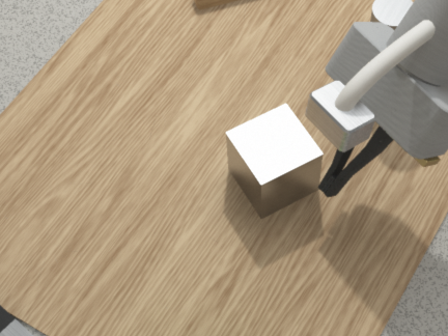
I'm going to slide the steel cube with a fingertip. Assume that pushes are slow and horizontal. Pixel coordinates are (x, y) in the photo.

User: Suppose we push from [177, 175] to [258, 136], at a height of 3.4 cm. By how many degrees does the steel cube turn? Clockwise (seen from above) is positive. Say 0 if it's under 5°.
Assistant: 58
